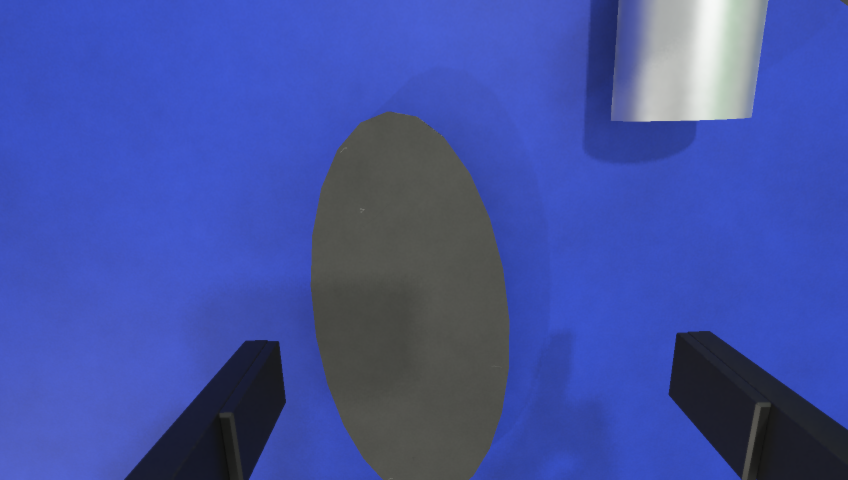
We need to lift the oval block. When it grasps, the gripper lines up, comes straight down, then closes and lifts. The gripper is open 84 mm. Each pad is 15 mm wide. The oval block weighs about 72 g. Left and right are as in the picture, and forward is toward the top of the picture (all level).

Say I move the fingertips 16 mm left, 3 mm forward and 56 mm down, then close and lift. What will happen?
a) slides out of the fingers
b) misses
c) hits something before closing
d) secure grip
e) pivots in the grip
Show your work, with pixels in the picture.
Open fingertips: (283, 271) and (537, 266)
Their height above the table: 3 mm
Way in: clear.
The fingers overlap it by 9 mm from their tips.
Width at the pads: 60 mm
Once gripped, the pads press on it head-on.
Weight: about 72 g
Center of mass: (412, 320), 17 mm horizontally from the middle of where it's gripped
The pads can hold that.
Answer: d

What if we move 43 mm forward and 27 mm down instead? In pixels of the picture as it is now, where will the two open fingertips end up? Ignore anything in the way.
(300, 158) and (640, 150)
